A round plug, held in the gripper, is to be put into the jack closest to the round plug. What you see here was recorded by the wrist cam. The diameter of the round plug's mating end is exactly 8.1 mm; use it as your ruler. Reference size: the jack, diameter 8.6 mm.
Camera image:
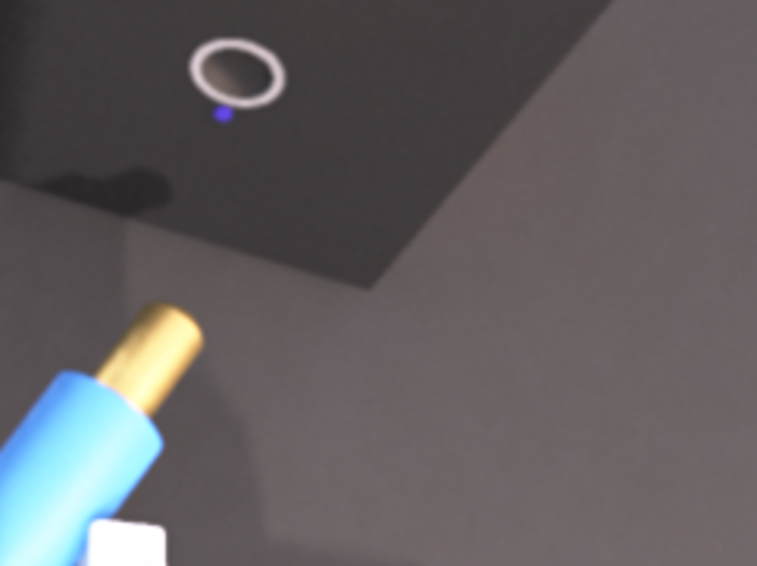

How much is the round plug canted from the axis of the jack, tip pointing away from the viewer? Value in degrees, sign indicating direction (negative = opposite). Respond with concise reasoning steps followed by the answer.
If it were straight, the round plug would be seen about 66° from end-on
It's seen about 65° from end-on
Its rear end leans 66 - 65 = 1° toward the viewer, so its tip points away from the viewer
=> 1
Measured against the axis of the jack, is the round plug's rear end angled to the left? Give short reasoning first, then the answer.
Tip at (178, 319)
30 mm back along its center line: (24, 526)
If it were straight, that would be at (99, 565)
The difference has a component of 83.0 px to the left
At about 9.18 px/mm, that's 83.0 / 9.18 = 9.0 mm
Its rear end leans asin(9.0 / 30) = 17° that way, so its tip points to the right
=> Yes
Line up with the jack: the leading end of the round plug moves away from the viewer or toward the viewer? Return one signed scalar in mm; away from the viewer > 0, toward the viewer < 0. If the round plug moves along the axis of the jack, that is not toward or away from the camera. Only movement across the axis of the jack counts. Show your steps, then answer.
Tip at (178, 319), jack at (237, 74)
Gap along the axis ≈ 27.8 mm
Pushed straight in, it lands at (245, 111)
Its miss has a component of 33.8 px away from the viewer
Scale that way ≈ 5.7 px/mm
Offset = 33.8 / 5.7 = 5.9 mm
=> -5.9
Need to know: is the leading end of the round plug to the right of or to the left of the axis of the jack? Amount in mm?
2.3 mm right
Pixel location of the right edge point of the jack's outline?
(273, 84)
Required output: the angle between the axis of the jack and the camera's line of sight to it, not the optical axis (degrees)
53
